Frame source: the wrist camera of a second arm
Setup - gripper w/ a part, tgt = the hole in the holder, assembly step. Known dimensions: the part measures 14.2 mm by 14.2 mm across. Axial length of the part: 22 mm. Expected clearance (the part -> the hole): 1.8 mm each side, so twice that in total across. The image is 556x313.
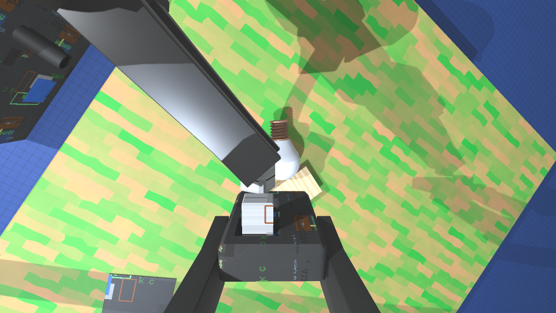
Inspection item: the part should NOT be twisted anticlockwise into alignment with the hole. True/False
False
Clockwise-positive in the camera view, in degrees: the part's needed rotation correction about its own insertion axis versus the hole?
-26°
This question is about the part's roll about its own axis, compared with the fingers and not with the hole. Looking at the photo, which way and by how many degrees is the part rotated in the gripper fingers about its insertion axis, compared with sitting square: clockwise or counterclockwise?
clockwise, 26°
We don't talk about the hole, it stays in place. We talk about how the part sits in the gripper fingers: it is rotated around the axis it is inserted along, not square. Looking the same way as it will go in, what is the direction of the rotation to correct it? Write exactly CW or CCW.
CCW
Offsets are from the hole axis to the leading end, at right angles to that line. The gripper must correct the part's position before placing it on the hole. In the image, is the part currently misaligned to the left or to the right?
To the left
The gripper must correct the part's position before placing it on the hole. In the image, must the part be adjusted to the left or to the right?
To the right
